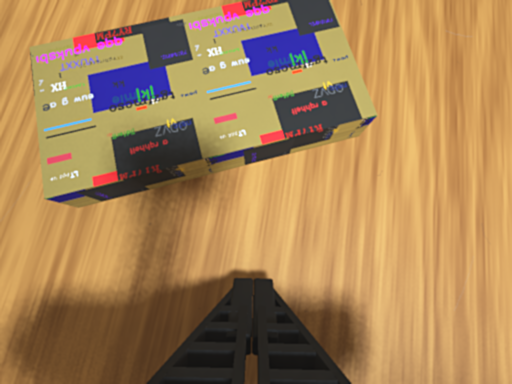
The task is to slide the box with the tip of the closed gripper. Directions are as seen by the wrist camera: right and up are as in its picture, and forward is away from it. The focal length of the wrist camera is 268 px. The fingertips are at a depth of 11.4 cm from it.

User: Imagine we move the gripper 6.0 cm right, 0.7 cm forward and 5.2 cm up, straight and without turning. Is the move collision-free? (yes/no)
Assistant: yes
